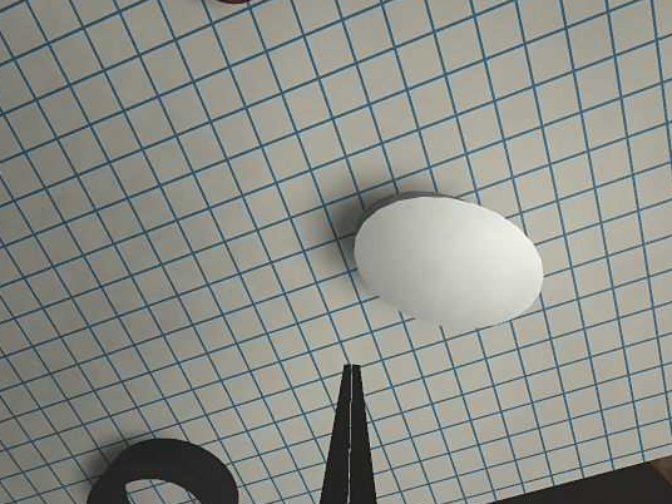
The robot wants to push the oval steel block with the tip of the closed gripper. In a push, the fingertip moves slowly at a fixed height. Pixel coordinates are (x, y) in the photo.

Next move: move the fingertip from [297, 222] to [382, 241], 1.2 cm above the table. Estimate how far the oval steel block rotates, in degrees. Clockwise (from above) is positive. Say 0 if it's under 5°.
0

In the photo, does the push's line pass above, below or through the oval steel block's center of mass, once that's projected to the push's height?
Through it

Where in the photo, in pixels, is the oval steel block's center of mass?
[440, 256]

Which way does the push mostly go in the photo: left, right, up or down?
right
